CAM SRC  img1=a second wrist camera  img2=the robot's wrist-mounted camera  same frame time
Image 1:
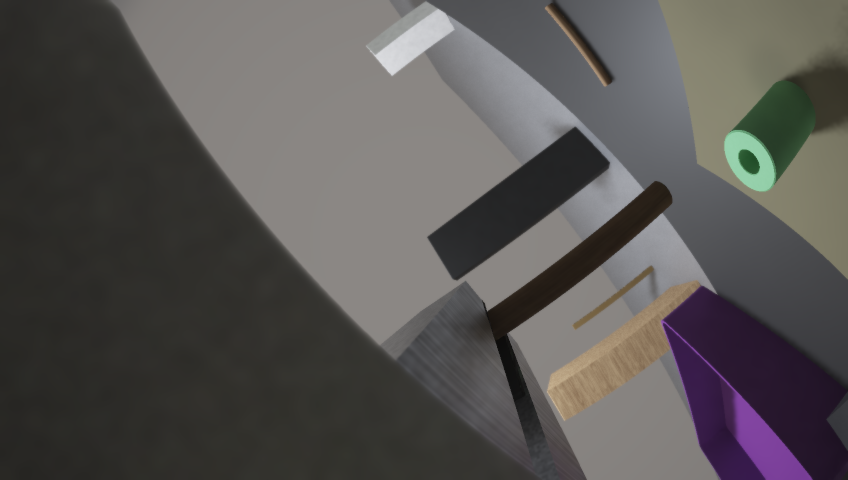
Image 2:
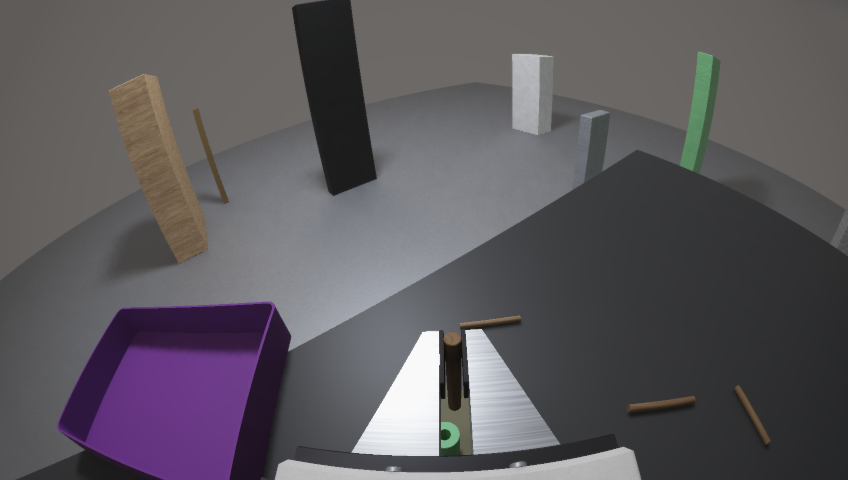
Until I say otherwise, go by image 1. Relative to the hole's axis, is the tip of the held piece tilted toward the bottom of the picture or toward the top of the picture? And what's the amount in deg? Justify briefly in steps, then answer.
Tip at [663, 192]
50 mm back along its center line: [497, 322]
If it were straight, that would be at [496, 318]
The difference has a component of 3.9 px toward the bottom of the picture
At about 4.31 px/mm, that's 3.9 / 4.31 = 0.9 mm
Its rear end leans asin(0.9 / 50) = 1° that way, so its tip points toward the top of the picture
Answer: 1° up
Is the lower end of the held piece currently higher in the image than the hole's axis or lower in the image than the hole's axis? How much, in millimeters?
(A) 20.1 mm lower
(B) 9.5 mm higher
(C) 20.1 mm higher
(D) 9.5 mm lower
B
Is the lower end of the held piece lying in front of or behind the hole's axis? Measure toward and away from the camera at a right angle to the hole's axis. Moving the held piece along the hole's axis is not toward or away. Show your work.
Image 1: tip at [663, 192], hole at [748, 162]
Image 2: tip at [454, 405], hole at [444, 434]
Let g be the gap along the axis, d the offset away from image 1's camera, and s the offset downward in image 1
s ≈ -9.5 mm
In image 1 it looks 20.7 mm out along the axis: 0.76 g + 0.65 d + 0.04 s = 20.7
In image 2 it looks 6.9 mm across the axis (right is positive): -0.52 d - 0.85 s = 6.9
Solving: g = 25.8 mm, d = 2.3 mm
Answer: behind
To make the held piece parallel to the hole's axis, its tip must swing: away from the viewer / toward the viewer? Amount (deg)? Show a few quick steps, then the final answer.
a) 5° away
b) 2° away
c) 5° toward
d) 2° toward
If it were straight, the held piece would be seen about 64° from end-on
It's seen about 62° from end-on
Its rear end leans 64 - 62 = 2° toward the viewer, so its tip points away from the viewer
Answer: d
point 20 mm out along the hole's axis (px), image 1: [706, 207]
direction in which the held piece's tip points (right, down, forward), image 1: [0.78, -0.59, -0.19]
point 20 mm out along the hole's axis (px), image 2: [443, 422]
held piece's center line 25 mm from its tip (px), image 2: [454, 384]
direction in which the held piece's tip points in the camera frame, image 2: [0.09, 0.79, 0.60]
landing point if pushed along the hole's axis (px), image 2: [455, 423]
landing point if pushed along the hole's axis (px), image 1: [722, 137]
